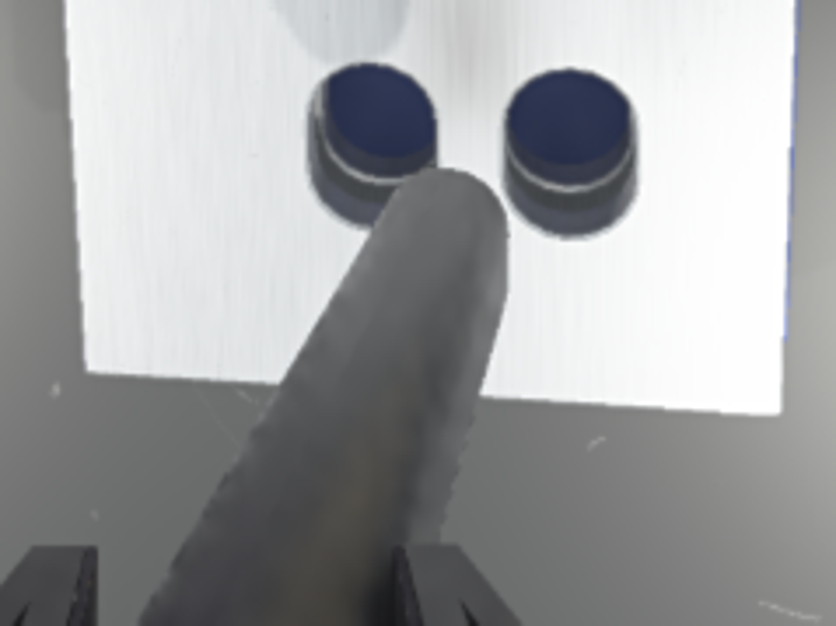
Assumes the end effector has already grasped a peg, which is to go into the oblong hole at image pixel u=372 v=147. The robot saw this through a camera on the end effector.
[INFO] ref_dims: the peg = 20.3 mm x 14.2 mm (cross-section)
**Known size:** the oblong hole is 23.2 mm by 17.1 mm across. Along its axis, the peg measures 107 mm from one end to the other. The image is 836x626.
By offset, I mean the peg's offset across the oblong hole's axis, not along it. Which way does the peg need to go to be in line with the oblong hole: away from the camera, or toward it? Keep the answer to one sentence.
It needs to go away from the camera.
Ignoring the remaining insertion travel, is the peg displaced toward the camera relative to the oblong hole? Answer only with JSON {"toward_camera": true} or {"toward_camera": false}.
{"toward_camera": true}
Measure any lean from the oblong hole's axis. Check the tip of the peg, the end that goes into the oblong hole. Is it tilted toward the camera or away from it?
Away from it
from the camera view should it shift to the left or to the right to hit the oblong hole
to the left
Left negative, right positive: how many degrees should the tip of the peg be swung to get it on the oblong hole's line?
-6°
